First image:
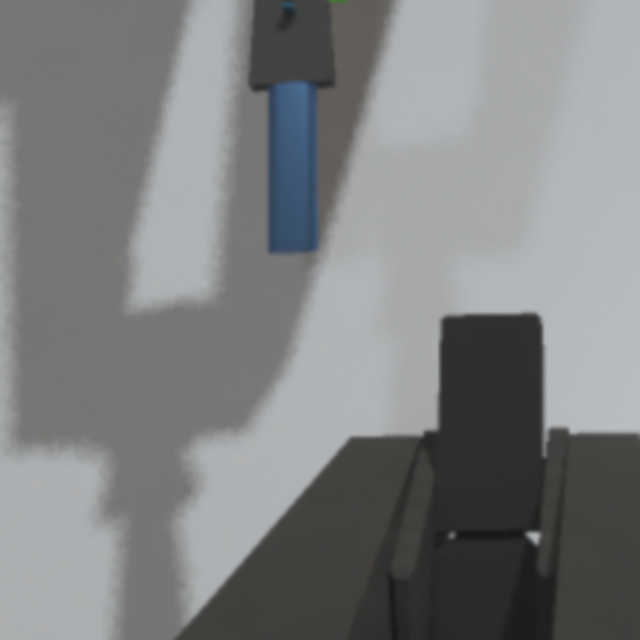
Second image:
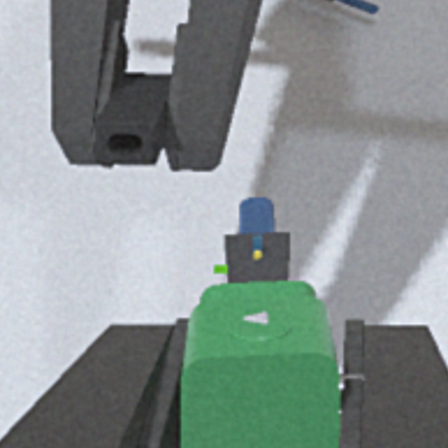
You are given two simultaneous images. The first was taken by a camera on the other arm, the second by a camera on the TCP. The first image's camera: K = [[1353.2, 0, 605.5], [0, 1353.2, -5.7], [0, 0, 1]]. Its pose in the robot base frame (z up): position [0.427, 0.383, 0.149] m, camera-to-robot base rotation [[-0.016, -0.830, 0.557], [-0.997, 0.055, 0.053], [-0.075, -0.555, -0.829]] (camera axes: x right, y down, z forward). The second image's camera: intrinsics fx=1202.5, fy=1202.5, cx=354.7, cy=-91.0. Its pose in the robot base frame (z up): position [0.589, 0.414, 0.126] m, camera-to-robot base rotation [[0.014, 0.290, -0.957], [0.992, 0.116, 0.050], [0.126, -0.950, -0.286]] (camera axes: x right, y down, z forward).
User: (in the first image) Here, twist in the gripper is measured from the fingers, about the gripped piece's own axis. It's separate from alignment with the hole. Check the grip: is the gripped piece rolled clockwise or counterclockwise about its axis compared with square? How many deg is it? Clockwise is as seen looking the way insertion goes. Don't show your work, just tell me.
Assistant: 0°
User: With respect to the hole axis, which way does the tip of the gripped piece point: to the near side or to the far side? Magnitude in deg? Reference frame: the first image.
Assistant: 4° to the far side
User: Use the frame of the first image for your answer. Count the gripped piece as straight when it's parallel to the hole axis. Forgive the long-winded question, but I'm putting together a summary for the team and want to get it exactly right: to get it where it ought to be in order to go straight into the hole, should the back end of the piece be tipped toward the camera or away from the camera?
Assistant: Away
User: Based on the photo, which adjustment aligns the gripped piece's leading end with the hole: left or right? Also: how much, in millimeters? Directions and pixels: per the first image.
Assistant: 15.0 mm right
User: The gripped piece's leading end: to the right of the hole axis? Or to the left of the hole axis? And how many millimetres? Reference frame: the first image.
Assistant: 15.0 mm left
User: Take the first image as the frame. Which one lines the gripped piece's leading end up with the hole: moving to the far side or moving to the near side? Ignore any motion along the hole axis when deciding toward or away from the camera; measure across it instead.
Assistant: Near side
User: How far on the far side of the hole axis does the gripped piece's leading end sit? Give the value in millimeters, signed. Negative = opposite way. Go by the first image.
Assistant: 6.9
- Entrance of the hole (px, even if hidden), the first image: (493, 319)
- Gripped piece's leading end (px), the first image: (292, 251)
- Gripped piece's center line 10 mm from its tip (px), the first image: (292, 125)
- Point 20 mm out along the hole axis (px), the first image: (495, 60)
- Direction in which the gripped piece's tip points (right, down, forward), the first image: [0.08, 0.94, -0.33]
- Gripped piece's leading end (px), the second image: (256, 206)
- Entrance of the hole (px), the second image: (125, 144)
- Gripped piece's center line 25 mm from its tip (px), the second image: (258, 284)
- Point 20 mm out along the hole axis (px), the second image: (93, 206)
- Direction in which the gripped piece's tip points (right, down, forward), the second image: [-0.09, -0.04, 1.00]
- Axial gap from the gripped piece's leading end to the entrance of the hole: 6.4 mm
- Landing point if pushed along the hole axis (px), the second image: (259, 187)
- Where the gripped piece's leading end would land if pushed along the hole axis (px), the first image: (286, 335)
